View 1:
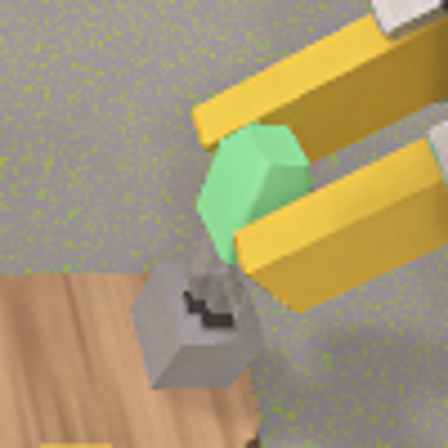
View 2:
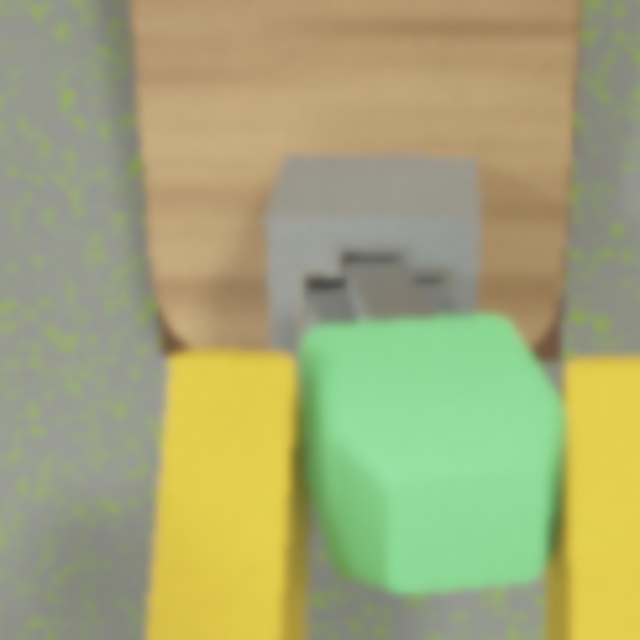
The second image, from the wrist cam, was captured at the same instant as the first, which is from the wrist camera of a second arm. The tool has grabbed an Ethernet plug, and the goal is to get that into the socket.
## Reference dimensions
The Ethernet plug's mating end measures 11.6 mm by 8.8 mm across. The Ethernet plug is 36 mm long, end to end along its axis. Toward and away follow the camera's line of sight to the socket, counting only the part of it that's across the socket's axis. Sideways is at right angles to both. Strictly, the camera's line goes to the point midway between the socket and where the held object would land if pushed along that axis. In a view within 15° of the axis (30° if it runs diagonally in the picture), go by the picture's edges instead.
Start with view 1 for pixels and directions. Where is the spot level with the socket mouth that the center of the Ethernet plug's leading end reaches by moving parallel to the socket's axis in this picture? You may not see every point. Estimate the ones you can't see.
[208, 301]

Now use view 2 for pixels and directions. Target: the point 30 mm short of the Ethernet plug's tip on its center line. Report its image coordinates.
[447, 487]

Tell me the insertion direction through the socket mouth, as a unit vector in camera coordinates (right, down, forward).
[0.03, -0.51, 0.86]

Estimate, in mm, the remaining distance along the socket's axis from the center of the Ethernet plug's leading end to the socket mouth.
3 mm

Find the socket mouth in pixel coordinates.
[373, 314]

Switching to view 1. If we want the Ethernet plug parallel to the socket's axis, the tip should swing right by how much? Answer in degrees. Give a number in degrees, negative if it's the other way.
-8.9

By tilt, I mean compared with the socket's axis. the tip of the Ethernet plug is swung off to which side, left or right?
right

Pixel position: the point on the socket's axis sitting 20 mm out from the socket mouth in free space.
[254, 243]

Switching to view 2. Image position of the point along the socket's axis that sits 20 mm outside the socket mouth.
[362, 418]

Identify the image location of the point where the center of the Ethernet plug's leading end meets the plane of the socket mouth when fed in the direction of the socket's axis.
[375, 306]

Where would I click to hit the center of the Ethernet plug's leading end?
[374, 322]

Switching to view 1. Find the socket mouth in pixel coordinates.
[212, 302]

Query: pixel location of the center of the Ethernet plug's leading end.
[215, 291]

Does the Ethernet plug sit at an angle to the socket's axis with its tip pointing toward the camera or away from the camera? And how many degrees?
Toward, 7.9°

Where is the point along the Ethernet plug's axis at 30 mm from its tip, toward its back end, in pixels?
[266, 171]

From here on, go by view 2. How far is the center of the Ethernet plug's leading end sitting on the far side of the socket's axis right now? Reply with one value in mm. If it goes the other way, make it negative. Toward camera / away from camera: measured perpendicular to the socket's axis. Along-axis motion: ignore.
-1
